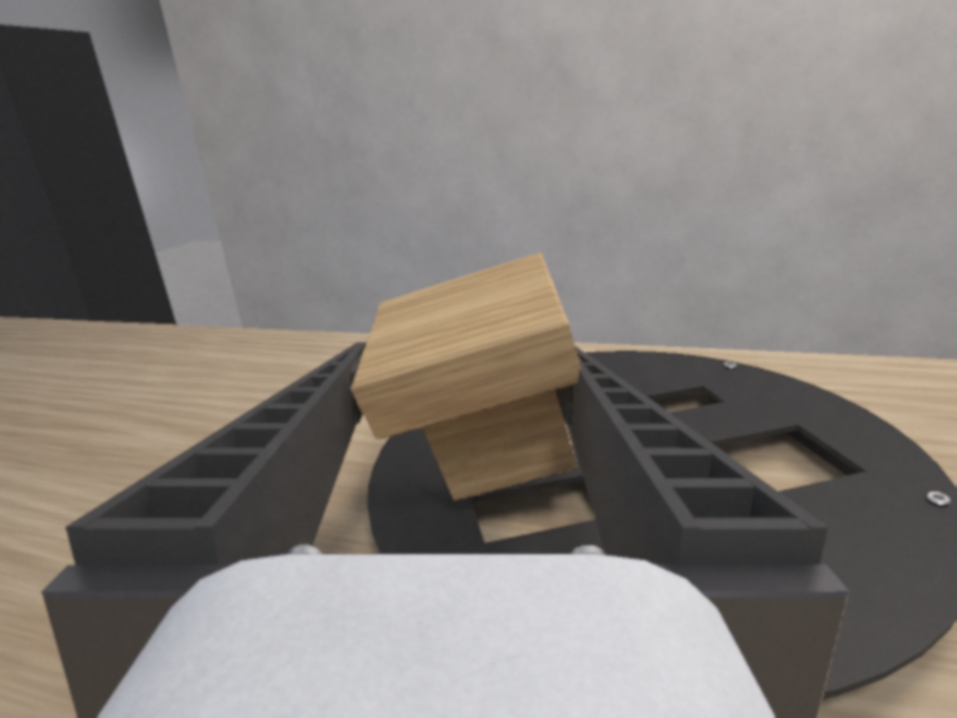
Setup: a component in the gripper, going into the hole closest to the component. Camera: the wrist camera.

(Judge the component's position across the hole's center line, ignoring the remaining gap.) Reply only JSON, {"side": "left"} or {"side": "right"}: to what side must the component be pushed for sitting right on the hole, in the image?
{"side": "right"}

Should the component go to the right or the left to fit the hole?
It should go to the right.

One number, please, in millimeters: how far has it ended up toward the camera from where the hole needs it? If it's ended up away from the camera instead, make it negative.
-6 mm

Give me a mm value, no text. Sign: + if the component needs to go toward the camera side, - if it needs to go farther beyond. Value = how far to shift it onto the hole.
6

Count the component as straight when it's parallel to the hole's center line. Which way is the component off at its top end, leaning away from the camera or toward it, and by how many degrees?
Toward the camera, 5°

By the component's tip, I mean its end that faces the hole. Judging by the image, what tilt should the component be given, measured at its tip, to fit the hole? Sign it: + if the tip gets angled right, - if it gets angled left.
-13°

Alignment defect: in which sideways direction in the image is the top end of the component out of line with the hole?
Left

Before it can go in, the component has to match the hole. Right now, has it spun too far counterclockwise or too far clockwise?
clockwise
